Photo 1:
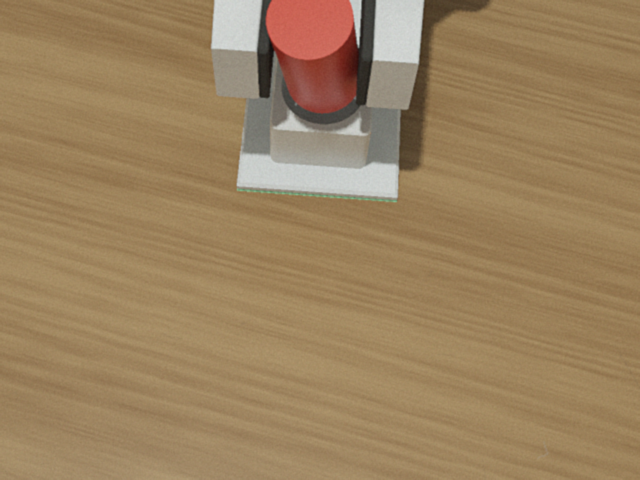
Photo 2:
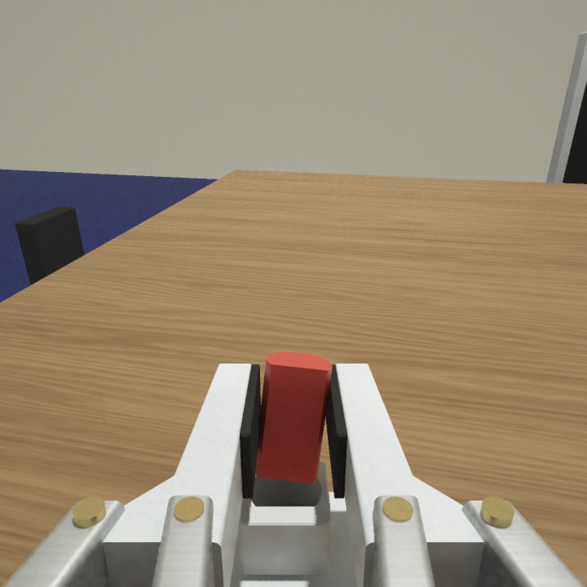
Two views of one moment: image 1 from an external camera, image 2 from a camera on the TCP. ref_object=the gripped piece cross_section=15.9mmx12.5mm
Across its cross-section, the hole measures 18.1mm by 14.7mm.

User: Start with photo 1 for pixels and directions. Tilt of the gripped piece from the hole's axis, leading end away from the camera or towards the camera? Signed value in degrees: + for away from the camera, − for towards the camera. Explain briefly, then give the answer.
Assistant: If it were straight, the gripped piece would be seen about 33° from end-on
It's seen about 22° from end-on
Its tail end leans 33 - 22 = 11° towards the camera, so its leading end points away from the camera
Final answer: 11
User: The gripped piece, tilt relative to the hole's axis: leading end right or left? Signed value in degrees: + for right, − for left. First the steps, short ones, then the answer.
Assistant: Leading end at (323, 77)
20 mm back along its center line: (314, 37)
If it were straight, that would be at (327, 20)
The difference has a component of 12.2 px left
At about 5.26 px/mm, that's 12.2 / 5.26 = 2.3 mm
Its tail end leans asin(2.3 / 20) = 7° that way, so its leading end points right
Final answer: 7
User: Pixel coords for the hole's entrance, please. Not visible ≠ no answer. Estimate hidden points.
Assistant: (323, 87)
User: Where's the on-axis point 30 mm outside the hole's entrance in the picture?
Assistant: (329, 1)
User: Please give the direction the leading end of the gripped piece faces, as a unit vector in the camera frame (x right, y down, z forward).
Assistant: [0.09, 0.21, 0.97]
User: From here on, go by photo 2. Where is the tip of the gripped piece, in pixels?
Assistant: (285, 470)
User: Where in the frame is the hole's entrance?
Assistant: (285, 489)
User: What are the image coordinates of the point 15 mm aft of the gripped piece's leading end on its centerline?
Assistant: (292, 413)
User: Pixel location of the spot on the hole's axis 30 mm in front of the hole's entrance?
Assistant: (285, 385)
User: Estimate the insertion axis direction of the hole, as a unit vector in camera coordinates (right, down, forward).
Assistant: [0.00, 0.94, 0.34]
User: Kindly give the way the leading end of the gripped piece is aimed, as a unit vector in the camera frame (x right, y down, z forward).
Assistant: [-0.12, 0.98, 0.16]
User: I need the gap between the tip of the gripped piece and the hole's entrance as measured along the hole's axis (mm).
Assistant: 5.3
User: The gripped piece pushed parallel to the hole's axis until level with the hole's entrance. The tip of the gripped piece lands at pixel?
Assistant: (286, 487)
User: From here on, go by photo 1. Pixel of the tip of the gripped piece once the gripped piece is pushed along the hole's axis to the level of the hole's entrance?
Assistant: (323, 90)
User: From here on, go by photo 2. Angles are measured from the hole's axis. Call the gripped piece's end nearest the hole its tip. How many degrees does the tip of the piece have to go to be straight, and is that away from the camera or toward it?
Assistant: 11°, away from the camera
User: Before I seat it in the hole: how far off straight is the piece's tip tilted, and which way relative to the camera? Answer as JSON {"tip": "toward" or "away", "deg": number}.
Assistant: {"tip": "toward", "deg": 11}
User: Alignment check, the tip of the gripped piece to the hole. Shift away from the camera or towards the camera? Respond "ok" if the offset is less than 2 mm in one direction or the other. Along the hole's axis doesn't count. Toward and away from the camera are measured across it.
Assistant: ok
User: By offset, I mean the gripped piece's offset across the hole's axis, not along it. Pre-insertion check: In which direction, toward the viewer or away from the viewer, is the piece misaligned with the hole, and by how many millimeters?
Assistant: Away from the viewer, 0.8 mm
